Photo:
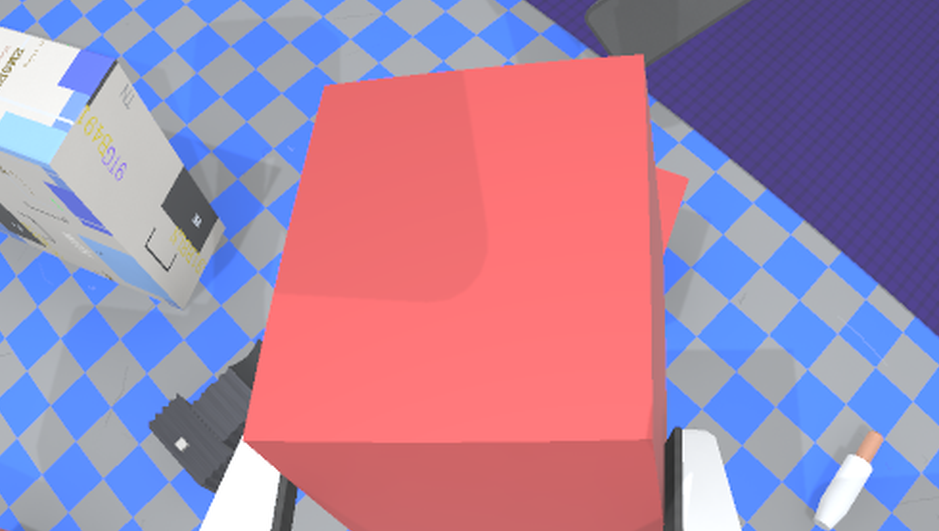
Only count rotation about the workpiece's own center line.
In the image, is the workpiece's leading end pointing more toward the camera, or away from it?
away
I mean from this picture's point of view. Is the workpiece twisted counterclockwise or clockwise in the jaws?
counterclockwise
